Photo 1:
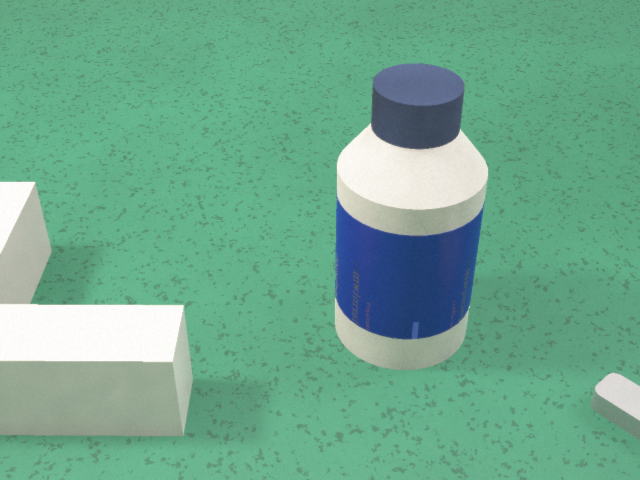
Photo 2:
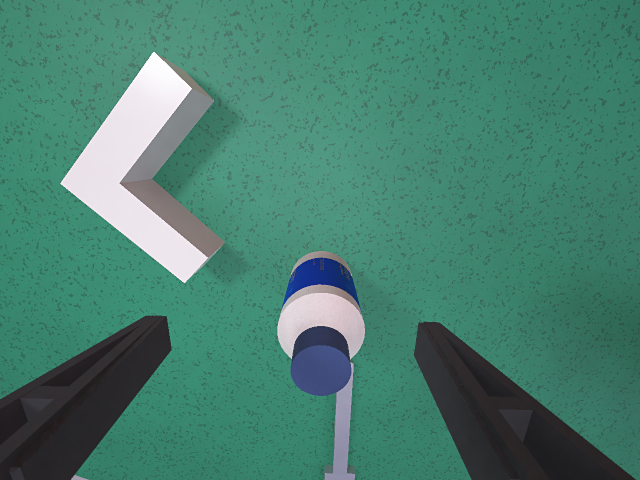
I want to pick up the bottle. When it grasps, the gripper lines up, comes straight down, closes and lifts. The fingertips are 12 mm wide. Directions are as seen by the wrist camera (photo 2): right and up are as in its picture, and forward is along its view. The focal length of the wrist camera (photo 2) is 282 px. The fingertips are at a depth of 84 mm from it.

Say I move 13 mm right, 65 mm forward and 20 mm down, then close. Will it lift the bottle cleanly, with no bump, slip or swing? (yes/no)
yes

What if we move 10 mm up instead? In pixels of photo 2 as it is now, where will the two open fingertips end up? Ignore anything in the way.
(170, 298) and (415, 304)

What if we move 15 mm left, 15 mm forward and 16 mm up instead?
(150, 272) and (359, 277)
